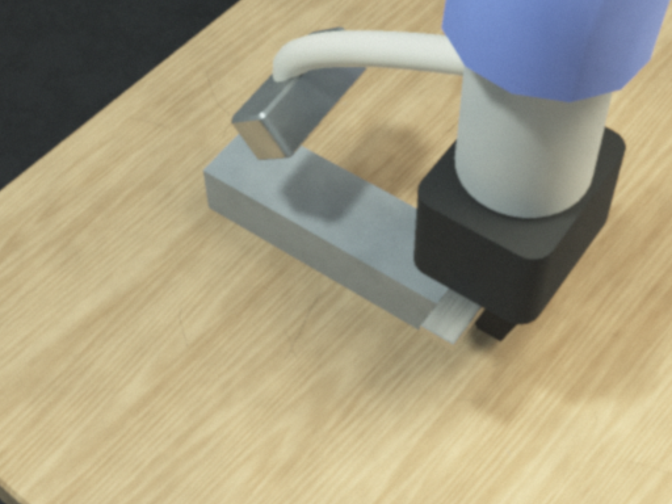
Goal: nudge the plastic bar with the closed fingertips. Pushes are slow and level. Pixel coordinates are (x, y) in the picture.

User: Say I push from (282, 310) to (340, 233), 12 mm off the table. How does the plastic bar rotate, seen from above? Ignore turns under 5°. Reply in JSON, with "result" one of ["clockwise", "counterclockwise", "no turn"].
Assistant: {"result": "no turn"}
